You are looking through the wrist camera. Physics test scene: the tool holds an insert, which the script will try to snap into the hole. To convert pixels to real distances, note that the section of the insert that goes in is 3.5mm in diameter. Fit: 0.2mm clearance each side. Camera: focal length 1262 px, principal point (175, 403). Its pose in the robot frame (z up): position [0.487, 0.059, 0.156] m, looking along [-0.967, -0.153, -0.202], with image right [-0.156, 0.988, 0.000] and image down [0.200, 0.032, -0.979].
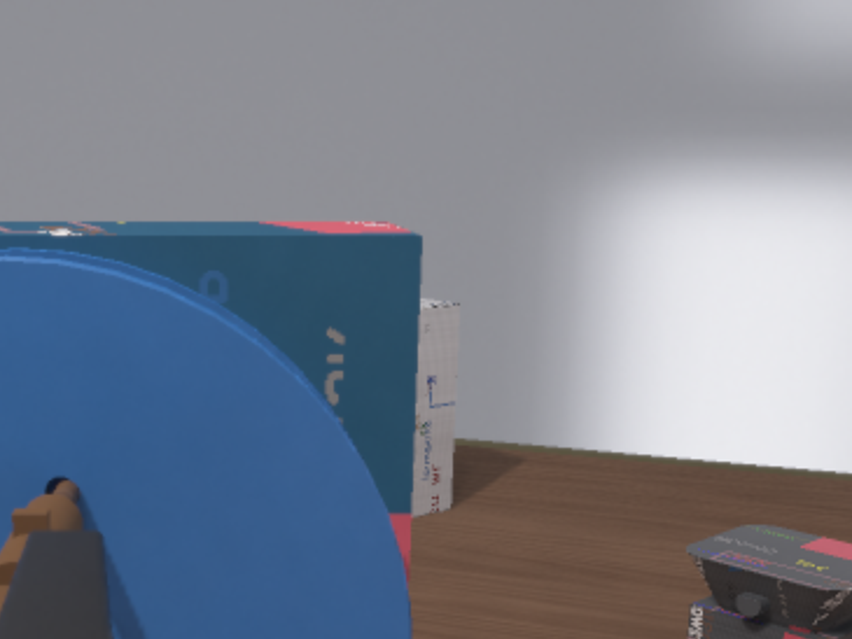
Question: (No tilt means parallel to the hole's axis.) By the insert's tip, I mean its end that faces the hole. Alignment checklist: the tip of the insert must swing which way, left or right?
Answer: left
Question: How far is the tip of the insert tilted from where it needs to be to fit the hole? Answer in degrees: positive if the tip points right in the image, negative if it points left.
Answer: +3°
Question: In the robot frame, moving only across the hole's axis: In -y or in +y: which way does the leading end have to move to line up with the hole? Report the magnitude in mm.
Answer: -y, 1.1 mm
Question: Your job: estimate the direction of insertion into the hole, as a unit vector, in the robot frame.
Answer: [-0.99, -0.15, 0.00]
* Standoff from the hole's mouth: 0.3 mm
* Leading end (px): (68, 492)
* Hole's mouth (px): (60, 491)
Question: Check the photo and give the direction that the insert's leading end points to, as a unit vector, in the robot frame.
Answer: [-1.00, -0.08, 0.05]
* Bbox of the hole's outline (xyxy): [46, 478, 74, 505]
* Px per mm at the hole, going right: 7.1
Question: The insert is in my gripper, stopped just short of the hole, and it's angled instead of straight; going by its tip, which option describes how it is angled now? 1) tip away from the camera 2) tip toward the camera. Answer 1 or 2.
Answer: 2
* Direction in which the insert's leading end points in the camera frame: [0.08, -0.25, 0.97]
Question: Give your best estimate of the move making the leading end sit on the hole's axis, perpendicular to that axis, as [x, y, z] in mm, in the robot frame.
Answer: [0.2, -1.1, 0.0]
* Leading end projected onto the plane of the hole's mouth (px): (68, 491)
